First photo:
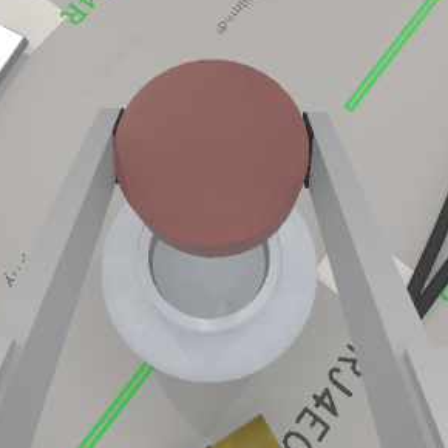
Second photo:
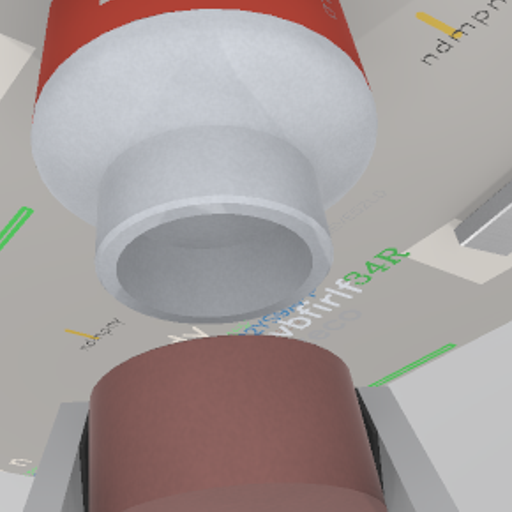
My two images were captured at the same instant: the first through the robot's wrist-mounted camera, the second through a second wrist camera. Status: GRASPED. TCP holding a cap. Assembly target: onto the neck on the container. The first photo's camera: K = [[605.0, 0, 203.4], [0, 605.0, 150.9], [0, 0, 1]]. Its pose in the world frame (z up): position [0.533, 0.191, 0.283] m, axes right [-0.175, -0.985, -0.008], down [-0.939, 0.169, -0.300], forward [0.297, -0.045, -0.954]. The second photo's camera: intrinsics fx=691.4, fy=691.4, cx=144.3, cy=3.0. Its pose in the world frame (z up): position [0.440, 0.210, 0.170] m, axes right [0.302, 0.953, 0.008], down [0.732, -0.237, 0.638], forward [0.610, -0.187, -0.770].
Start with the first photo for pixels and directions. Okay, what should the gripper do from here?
Swing the cap's rear end 3 degrees right, pivoting on its leading end. Move the cap 1 mm left and 22 mm down in the image. Then guide it straight on.
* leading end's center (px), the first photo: (213, 171)
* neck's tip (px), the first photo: (208, 256)
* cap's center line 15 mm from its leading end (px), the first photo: (211, 155)
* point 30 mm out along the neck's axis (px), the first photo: (208, 239)
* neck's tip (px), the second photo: (213, 270)
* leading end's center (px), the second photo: (220, 394)
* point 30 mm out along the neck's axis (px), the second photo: (231, 458)
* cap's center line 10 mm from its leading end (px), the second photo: (227, 455)
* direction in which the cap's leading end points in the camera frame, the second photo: [-0.05, -0.63, 0.77]
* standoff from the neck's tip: 13 mm
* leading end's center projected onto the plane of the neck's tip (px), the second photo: (214, 327)
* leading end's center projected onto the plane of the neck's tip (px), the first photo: (213, 182)
